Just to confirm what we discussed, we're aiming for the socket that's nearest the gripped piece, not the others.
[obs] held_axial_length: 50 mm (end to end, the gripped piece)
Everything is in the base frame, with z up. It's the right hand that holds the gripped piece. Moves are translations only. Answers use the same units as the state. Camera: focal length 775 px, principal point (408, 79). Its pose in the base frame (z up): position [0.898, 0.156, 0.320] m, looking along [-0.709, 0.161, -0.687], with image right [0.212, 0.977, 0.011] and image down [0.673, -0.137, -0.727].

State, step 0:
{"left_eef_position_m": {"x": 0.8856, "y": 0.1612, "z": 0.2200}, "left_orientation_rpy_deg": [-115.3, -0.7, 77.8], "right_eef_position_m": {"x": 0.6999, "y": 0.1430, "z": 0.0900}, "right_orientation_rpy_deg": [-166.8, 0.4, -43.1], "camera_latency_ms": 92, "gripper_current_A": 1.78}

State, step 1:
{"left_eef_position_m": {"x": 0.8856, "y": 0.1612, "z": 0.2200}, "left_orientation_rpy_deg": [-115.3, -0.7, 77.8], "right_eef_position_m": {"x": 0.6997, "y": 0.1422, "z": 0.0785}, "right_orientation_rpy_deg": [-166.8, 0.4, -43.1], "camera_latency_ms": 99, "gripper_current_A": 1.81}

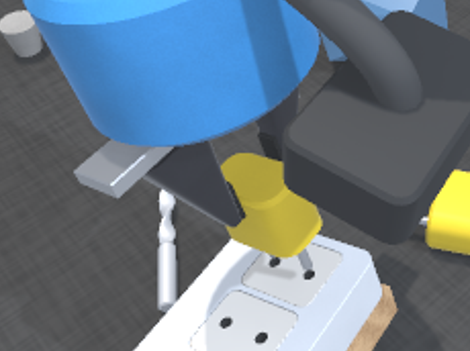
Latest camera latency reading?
99 ms

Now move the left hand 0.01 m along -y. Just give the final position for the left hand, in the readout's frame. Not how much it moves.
{"x": 0.8856, "y": 0.1512, "z": 0.2200}
